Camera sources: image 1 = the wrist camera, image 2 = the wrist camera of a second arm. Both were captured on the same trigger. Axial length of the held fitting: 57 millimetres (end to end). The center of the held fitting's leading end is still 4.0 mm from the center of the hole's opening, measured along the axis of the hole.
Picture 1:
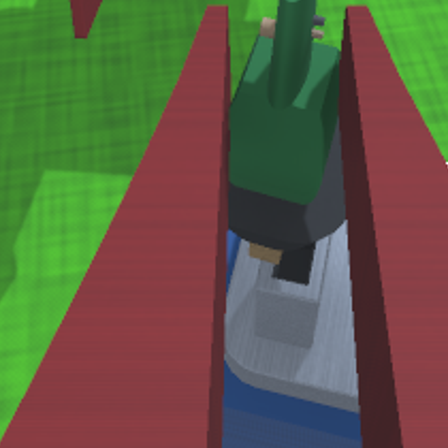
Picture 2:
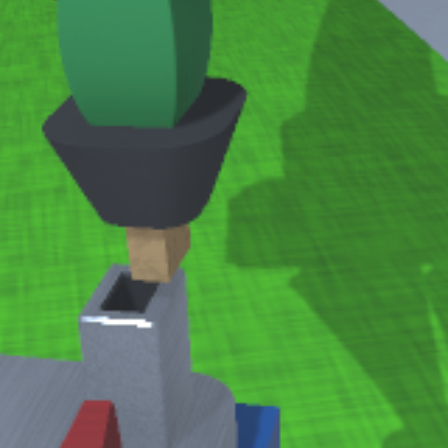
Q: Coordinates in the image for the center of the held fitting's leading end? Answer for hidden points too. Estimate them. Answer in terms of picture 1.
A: (271, 235)

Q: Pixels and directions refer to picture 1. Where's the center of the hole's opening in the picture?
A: (295, 251)

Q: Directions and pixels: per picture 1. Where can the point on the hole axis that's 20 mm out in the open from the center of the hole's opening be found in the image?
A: (302, 187)

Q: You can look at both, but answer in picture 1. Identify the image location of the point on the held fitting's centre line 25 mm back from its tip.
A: (281, 143)

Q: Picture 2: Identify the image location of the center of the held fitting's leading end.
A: (162, 263)

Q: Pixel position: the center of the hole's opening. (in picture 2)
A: (132, 291)

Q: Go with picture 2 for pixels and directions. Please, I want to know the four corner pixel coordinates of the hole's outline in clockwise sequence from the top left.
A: (124, 272), (161, 275), (141, 311), (102, 308)

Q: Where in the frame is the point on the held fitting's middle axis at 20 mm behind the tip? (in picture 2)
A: (145, 110)

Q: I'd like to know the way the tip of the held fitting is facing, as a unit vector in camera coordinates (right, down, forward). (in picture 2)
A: [0.03, 0.82, 0.57]

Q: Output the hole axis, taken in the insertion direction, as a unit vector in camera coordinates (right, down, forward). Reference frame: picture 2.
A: [0.01, 0.84, 0.54]

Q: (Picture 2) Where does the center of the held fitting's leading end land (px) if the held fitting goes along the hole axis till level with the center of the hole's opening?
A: (164, 292)

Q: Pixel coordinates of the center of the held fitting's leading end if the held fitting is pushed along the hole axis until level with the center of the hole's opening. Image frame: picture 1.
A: (270, 247)

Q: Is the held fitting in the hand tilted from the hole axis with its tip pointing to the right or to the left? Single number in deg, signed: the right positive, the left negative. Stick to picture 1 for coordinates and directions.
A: -1

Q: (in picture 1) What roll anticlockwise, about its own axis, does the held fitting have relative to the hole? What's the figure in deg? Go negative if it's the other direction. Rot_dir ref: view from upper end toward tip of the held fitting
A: -3

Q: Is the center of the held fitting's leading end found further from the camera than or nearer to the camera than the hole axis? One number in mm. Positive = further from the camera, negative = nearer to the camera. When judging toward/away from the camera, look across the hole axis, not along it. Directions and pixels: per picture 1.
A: +0.2

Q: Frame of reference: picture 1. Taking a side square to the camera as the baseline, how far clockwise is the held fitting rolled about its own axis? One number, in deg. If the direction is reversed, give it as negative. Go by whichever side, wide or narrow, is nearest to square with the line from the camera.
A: +9

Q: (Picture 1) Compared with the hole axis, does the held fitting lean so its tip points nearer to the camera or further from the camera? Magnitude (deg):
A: Nearer, 2°

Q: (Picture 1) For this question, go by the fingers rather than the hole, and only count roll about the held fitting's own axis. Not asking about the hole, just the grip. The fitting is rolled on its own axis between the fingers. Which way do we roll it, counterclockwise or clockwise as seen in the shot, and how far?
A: Counterclockwise, 16°

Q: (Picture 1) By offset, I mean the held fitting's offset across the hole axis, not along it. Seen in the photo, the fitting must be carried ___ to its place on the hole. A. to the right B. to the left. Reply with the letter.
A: A

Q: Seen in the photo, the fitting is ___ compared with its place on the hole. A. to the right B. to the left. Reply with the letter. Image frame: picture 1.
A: B

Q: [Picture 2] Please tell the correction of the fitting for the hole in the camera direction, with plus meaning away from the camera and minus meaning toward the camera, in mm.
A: +1.0 mm

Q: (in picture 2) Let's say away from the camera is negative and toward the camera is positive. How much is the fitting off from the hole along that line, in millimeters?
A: +1.0 mm
